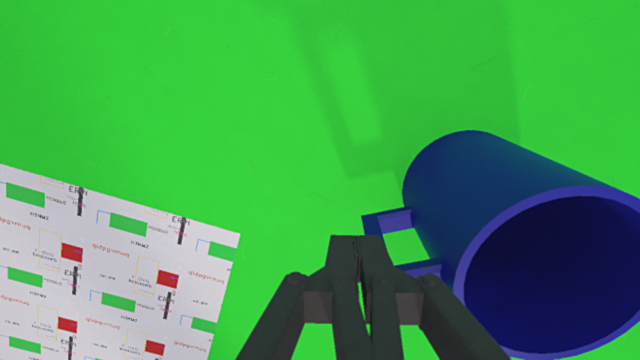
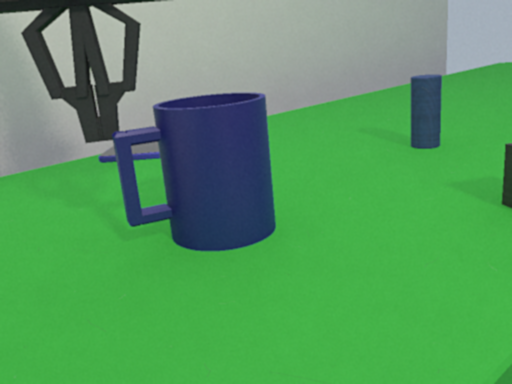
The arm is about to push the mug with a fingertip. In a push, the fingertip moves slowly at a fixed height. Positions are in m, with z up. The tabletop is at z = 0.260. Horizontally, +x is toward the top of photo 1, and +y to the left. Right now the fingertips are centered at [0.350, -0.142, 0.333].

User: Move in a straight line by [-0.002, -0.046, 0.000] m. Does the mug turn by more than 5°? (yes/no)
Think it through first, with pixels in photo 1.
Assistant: The push goes from [354, 248] to [467, 254].
In photo 1, it goes mostly right.
The center of mass is at [479, 220]. Projected to the push's height, it's at [514, 257].
The push's line passes through the center of mass.
Pushing right, through the center of mass, slides it with almost no turn.
Answer: no

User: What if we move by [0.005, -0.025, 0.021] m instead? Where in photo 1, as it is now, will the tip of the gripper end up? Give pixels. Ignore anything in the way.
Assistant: [433, 269]

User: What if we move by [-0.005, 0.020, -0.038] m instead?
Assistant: [311, 218]

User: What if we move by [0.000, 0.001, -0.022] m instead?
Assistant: [350, 223]

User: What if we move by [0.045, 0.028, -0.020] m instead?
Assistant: [289, 129]

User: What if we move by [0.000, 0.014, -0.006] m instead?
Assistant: [320, 239]

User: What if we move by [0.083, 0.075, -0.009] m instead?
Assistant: [154, 30]

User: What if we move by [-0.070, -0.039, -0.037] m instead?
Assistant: [413, 319]

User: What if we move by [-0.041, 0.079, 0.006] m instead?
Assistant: [174, 330]
